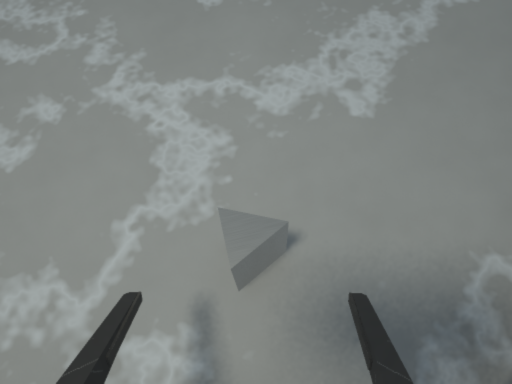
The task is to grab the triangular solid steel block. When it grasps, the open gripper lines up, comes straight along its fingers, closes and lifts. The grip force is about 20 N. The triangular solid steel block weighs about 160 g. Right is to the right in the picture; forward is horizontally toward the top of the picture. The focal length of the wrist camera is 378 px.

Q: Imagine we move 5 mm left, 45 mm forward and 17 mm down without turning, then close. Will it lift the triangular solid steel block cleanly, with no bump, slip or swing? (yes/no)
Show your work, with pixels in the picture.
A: Open fingertips: [156, 203] and [319, 202]
Their height above the table: 51 mm
Way in: clear.
Between the pads: nothing. They close 8 mm to the side of it.
Answer: no
